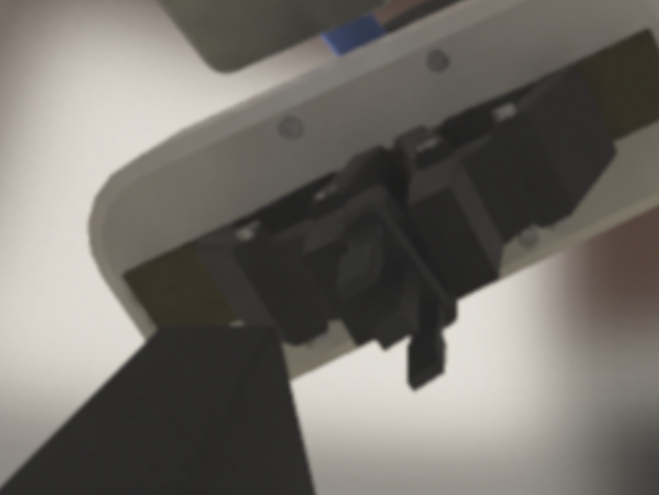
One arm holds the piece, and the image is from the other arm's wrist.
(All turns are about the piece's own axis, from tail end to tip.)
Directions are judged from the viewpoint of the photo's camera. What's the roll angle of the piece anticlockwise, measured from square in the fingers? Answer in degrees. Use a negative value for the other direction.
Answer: 6
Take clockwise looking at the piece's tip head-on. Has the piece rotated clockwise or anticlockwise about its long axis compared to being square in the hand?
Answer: anticlockwise
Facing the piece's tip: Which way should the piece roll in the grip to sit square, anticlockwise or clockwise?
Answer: clockwise
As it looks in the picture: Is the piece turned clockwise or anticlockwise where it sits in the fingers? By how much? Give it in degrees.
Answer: anticlockwise, 6°
